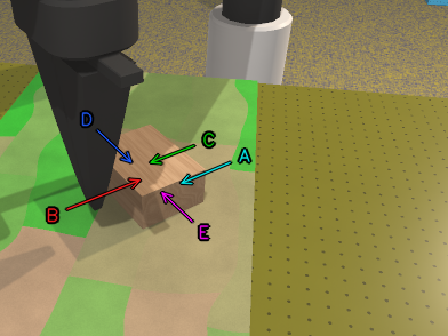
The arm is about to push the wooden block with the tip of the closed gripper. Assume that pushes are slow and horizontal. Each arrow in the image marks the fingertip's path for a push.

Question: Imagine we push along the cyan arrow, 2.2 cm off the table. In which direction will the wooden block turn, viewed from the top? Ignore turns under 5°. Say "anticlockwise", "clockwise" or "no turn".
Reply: clockwise
